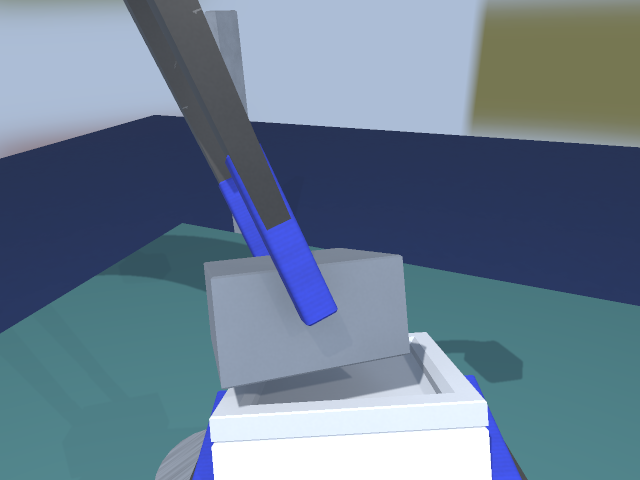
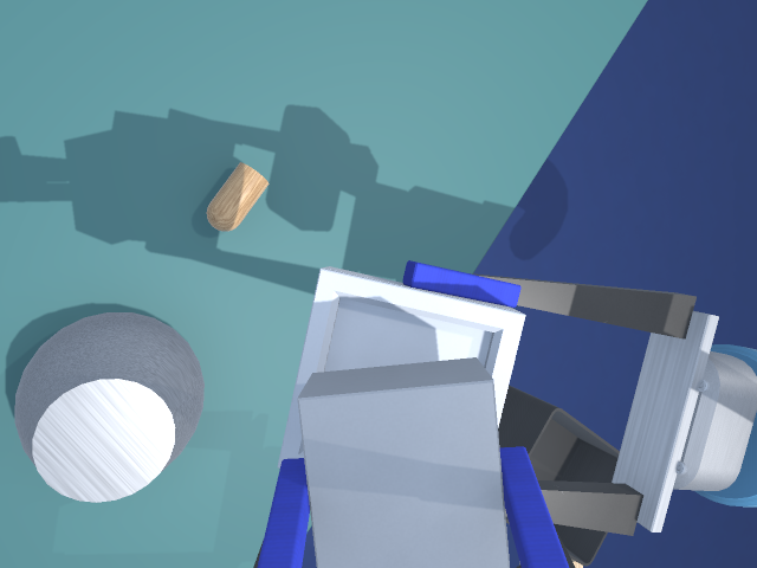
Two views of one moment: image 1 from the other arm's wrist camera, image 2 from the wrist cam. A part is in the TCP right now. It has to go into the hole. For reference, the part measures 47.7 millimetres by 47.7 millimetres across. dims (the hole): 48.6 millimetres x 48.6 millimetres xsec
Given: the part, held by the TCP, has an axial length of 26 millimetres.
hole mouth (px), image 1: [343, 364]
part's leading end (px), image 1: [298, 346]
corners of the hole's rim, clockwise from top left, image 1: [274, 347], [409, 338], [444, 390], [247, 402]
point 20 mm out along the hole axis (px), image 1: [338, 298]
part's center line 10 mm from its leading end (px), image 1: [295, 312]
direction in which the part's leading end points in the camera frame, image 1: [0.09, 1.00, 0.05]
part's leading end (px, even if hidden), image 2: [402, 444]
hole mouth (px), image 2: [399, 392]
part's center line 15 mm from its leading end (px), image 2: [403, 466]
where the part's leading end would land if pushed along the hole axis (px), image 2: [401, 435]
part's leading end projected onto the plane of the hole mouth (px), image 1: [300, 371]
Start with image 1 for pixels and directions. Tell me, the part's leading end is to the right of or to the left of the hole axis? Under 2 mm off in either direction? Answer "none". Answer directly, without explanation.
left
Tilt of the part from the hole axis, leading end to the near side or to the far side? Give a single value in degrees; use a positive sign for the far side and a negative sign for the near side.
1
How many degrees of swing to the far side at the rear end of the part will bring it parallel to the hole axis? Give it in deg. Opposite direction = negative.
1
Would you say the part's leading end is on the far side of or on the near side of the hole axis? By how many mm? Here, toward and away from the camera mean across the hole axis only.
3.0 mm to the near side
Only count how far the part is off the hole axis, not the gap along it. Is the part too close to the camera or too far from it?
Too close
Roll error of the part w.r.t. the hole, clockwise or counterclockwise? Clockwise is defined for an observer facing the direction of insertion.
counterclockwise
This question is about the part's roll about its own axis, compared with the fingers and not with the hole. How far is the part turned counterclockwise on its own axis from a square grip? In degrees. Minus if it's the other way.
2
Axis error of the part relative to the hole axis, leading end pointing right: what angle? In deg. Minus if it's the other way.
1
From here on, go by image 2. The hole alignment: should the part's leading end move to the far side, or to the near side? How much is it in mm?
13.3 mm to the near side
